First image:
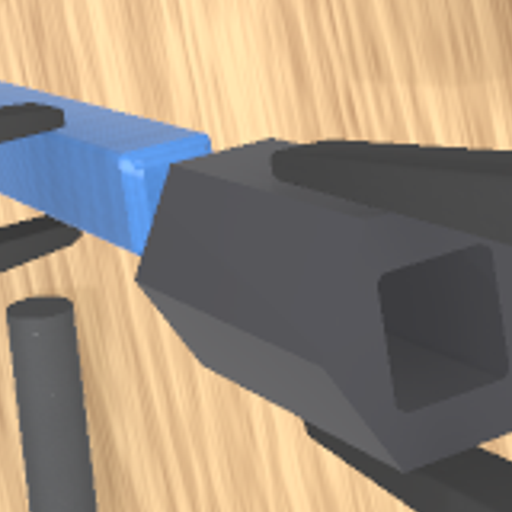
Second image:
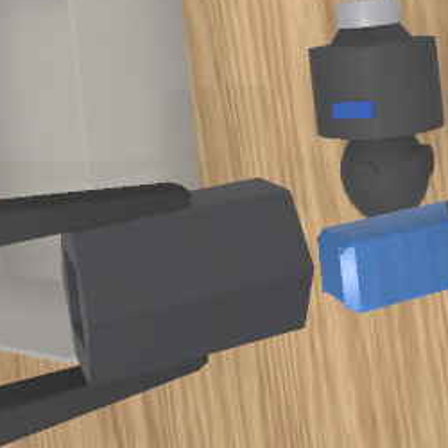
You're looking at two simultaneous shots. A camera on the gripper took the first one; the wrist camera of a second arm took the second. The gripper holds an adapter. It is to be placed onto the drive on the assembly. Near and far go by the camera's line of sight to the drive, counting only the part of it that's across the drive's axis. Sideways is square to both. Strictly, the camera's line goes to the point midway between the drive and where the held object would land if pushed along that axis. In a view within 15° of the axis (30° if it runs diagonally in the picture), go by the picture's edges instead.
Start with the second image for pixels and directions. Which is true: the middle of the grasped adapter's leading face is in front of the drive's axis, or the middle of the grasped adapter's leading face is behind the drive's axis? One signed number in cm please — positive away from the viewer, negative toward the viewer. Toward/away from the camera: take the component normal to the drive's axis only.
0.01
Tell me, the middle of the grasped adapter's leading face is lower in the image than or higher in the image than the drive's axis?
higher
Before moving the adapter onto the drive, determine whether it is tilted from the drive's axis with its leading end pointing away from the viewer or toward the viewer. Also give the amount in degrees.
toward, 1°
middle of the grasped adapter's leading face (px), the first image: (235, 249)
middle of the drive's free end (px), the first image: (180, 196)
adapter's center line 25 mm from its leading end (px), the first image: (422, 318)
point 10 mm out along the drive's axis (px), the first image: (238, 217)
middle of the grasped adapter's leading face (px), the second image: (282, 248)
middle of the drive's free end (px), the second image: (330, 271)
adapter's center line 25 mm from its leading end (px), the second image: (93, 293)
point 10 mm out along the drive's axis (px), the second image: (261, 289)
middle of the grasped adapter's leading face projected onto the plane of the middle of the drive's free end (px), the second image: (322, 239)
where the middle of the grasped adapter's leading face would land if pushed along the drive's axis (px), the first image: (201, 236)
